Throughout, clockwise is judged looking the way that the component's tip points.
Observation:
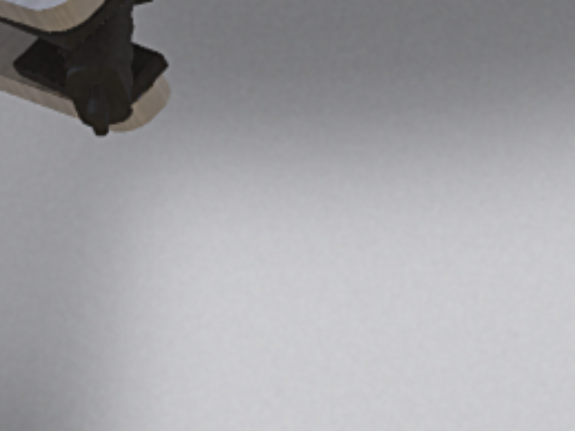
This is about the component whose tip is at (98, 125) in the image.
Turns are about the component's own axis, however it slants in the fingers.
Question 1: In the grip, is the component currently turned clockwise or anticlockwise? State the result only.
anticlockwise
